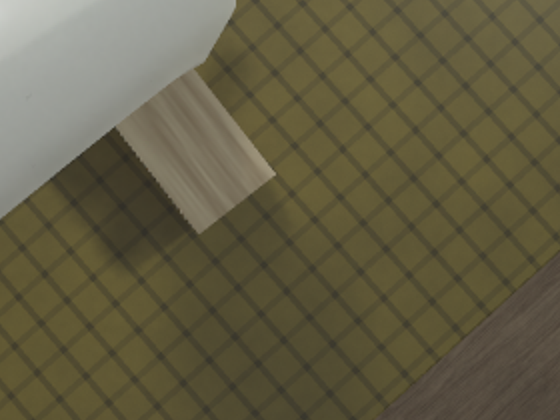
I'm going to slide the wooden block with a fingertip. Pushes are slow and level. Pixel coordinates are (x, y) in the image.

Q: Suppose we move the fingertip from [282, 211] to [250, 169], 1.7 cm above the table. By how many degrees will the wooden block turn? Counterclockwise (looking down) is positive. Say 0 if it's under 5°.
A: 16

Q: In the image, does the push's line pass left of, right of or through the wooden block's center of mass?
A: Right of it
